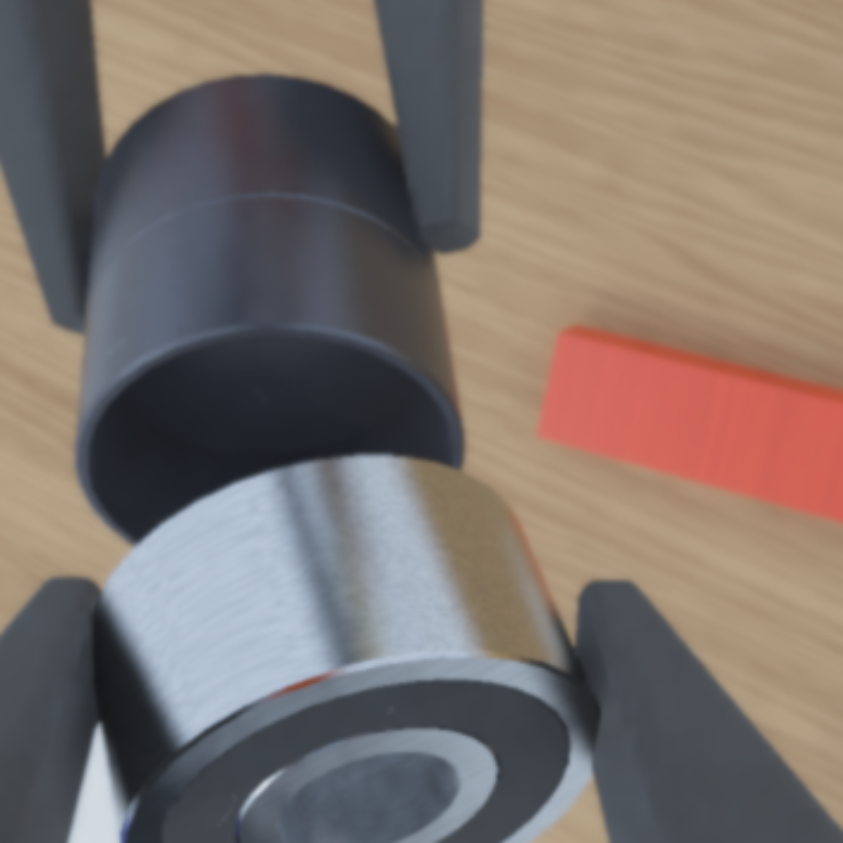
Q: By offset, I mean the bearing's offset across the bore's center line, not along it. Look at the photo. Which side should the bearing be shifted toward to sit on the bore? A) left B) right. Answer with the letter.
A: A
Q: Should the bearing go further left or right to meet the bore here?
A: left
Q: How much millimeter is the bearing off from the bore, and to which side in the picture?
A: 3 mm to the right
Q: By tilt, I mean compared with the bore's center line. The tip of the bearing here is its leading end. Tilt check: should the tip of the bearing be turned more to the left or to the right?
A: right
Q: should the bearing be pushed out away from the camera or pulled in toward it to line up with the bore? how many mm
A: pushed out away from the camera, 13 mm
